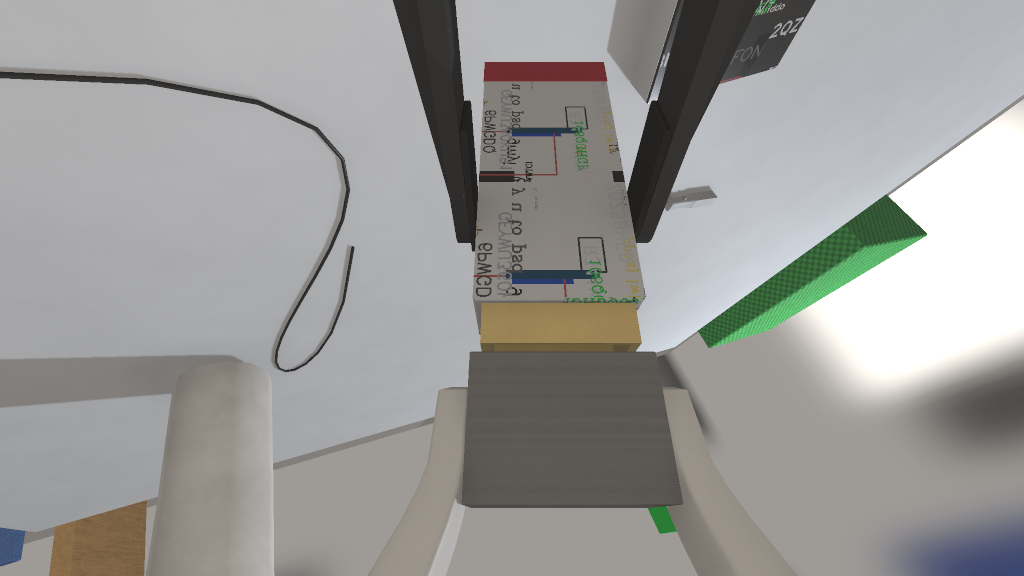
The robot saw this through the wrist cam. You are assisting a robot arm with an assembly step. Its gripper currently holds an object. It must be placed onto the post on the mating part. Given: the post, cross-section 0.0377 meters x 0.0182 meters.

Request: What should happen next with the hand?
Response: It's lined up and straight, so push it straight on.
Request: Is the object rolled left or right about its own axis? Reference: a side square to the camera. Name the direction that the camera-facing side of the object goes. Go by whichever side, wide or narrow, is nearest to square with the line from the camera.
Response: right
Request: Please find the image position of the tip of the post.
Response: (557, 356)
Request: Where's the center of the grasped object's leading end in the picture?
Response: (557, 367)
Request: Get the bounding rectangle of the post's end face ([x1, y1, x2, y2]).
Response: [480, 342, 641, 368]
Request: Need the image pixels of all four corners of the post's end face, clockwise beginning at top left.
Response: (480, 342), (641, 342), (623, 368), (484, 368)
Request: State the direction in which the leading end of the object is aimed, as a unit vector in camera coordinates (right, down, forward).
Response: [0.00, -0.87, 0.49]
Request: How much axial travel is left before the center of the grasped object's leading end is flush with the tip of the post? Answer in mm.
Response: 2.9 mm
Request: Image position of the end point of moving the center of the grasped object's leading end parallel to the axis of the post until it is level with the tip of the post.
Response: (557, 356)
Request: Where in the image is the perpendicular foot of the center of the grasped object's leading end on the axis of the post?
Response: (557, 367)
